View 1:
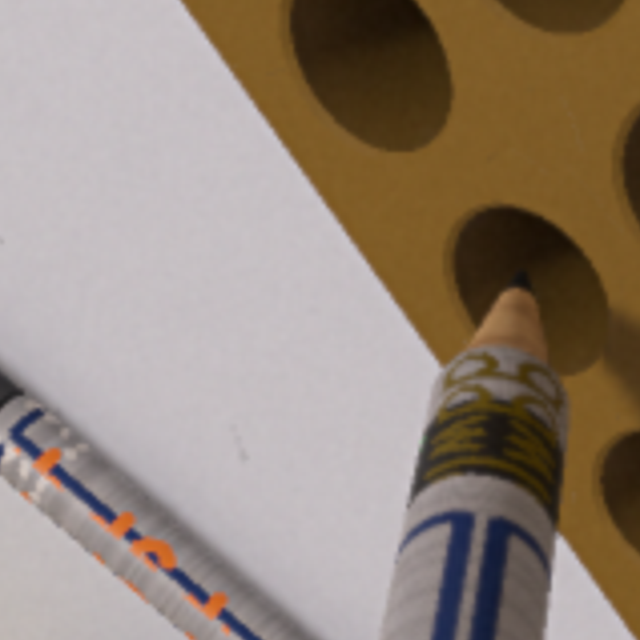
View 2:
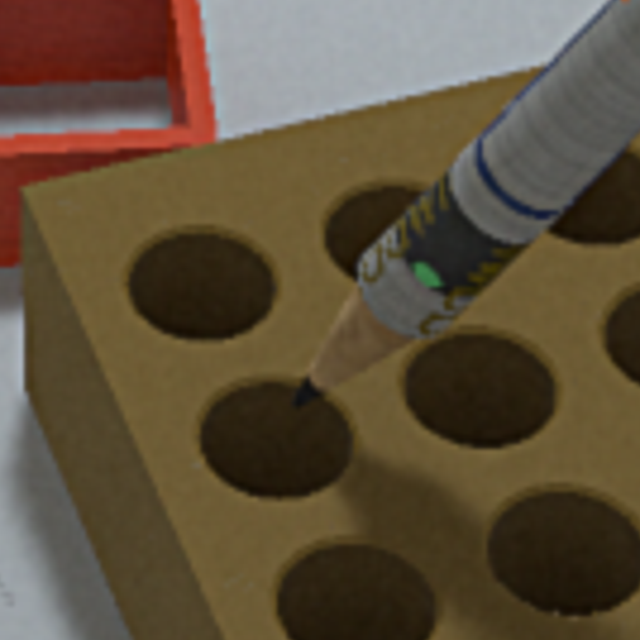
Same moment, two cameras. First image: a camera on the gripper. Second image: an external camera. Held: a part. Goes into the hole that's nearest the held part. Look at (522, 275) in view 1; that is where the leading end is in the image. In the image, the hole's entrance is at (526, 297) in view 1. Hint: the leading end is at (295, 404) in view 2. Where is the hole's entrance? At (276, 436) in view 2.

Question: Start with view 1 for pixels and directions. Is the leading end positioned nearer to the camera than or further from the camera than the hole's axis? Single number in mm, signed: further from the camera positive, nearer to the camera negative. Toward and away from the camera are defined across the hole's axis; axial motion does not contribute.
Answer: -3.1
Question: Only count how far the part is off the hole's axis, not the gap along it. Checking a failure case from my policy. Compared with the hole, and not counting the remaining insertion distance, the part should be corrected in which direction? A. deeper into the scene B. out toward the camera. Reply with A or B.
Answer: A
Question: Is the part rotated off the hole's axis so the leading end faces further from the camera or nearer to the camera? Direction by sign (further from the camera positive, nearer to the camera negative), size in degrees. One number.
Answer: 23
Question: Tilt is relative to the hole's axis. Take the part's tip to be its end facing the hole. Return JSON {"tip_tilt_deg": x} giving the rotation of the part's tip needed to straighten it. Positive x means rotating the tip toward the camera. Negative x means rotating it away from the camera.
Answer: {"tip_tilt_deg": 23}
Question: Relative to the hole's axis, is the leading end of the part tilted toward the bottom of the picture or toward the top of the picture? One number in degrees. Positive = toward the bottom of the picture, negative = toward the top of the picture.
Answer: -17
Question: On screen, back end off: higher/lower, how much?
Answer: Lower, 17°
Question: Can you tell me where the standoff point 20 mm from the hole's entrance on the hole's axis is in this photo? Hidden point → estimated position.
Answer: (393, 414)
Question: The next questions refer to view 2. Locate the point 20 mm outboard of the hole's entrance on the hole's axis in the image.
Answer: (280, 304)
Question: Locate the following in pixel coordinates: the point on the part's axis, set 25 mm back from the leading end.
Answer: (419, 276)
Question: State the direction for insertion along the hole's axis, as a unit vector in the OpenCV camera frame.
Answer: [0.06, 0.78, 0.62]
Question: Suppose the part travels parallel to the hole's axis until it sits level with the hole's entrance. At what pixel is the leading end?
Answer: (295, 416)
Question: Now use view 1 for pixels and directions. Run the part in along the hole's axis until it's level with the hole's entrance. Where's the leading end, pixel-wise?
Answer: (533, 265)
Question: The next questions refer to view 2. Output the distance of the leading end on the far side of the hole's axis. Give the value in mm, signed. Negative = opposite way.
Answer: 2.9
